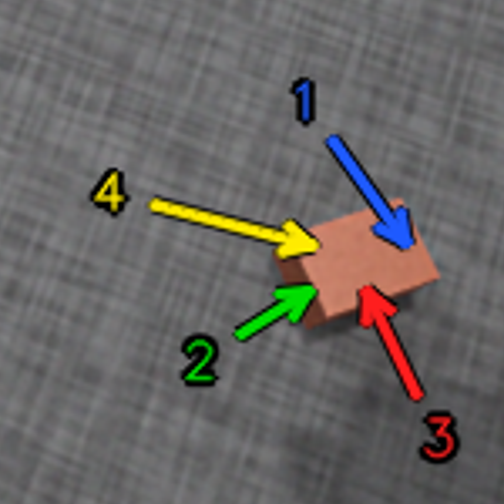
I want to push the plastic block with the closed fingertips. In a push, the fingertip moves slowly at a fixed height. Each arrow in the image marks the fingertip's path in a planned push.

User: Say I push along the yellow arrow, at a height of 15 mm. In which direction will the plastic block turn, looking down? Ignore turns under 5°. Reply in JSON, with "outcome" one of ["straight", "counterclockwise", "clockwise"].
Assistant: {"outcome": "straight"}

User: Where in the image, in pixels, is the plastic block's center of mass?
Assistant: (353, 264)

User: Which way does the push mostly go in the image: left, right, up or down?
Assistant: right

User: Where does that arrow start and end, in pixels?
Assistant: From (155, 204) to (311, 245)
